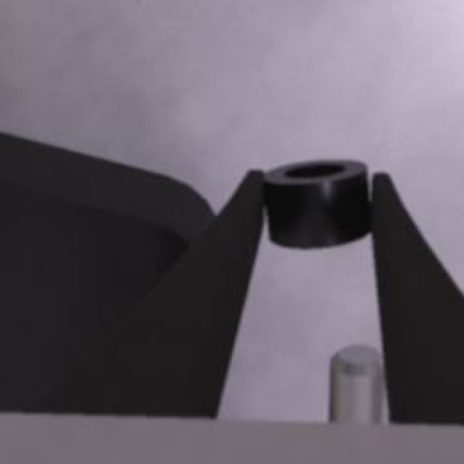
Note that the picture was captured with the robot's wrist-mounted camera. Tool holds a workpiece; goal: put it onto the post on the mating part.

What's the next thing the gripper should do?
Swing the workpiece's tail end 7° right and 5° to the near side, pivoting on its leading end. Shift the workpiece 7.5 mm right and 6.5 mm to the near side. Then guide it straight on.
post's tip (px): (359, 354)
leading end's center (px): (321, 234)
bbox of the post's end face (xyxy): [339, 344, 380, 364]
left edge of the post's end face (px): (338, 353)
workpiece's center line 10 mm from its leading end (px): (315, 180)
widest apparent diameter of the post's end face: 41 px
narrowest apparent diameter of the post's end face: 20 px
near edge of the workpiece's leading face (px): (318, 249)
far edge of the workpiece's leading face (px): (322, 220)
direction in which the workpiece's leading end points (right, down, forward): [0.10, 0.98, 0.17]
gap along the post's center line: 20.2 mm
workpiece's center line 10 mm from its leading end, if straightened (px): (322, 181)
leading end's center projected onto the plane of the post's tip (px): (318, 336)
